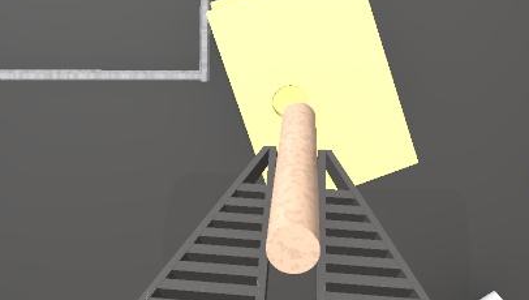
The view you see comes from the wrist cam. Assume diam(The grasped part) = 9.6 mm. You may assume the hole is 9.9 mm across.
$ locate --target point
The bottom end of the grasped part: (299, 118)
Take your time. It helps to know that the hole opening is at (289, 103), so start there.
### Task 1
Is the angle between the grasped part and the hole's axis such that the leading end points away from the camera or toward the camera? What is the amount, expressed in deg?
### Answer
toward, 2 degrees

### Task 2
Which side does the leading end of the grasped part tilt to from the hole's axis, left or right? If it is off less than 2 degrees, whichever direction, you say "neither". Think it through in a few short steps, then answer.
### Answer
Leading end at (299, 118)
50 mm back along its center line: (293, 235)
If it were straight, that would be at (334, 215)
The difference has a component of 45.5 px left
At about 5.5 px/mm, that's 45.5 / 5.5 = 8.3 mm
Its tail end leans asin(8.3 / 50) = 10° that way, so its leading end points right
Answer: right

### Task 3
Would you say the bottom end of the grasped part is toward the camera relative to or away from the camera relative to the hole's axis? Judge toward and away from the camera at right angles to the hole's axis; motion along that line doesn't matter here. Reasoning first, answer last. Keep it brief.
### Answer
Leading end at (299, 118), hole at (289, 103)
Gap along the axis ≈ 3.2 mm
Pushed straight in, it lands at (297, 114)
Its miss has a component of 13.0 px away from the camera
Scale that way ≈ 3.33 px/mm
Offset = 13.0 / 3.33 = 3.9 mm
Answer: away
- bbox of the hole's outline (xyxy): [273, 86, 306, 119]
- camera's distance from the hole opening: 14.5 cm
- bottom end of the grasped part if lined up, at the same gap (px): (291, 106)
